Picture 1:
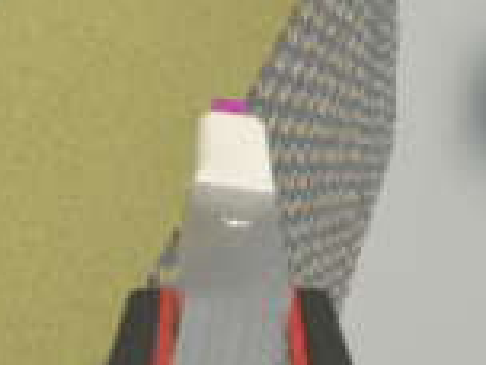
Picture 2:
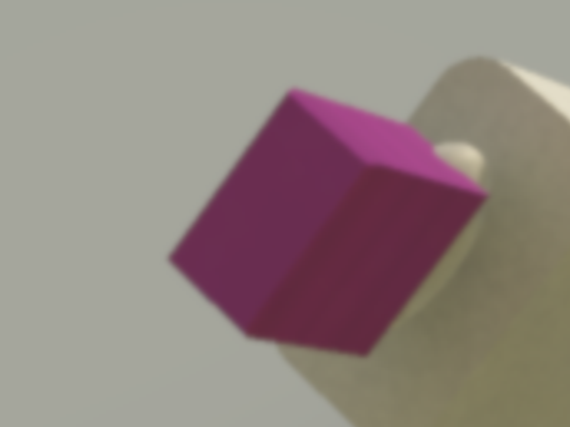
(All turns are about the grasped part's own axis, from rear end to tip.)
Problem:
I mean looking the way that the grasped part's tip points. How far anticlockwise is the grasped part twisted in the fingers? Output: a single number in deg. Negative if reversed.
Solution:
-9
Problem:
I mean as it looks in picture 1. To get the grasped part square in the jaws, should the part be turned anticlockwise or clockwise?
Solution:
Anticlockwise
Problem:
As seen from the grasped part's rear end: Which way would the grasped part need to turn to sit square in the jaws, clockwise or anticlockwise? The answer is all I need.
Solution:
Anticlockwise
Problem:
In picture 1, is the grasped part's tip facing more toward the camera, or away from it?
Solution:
Away
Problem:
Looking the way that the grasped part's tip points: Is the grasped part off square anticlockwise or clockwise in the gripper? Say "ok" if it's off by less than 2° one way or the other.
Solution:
Clockwise
